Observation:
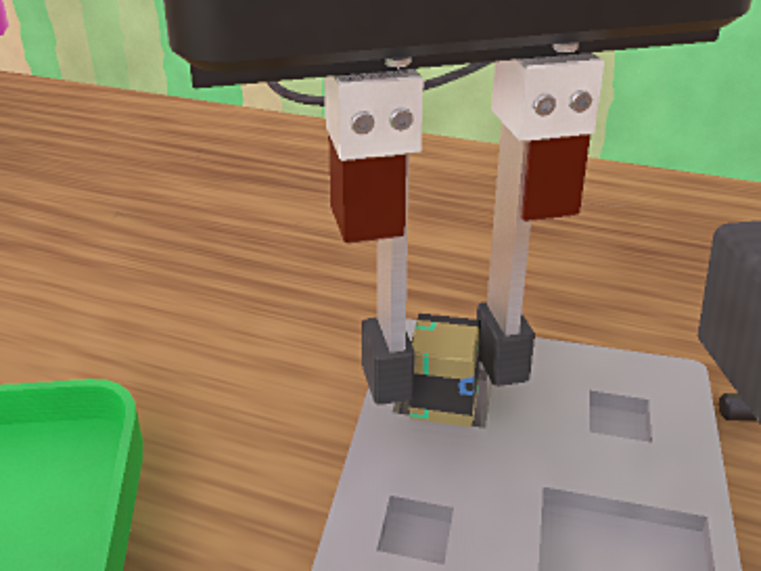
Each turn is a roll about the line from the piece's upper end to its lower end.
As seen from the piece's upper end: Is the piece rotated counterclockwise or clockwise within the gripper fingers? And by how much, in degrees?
clockwise, 25.9°
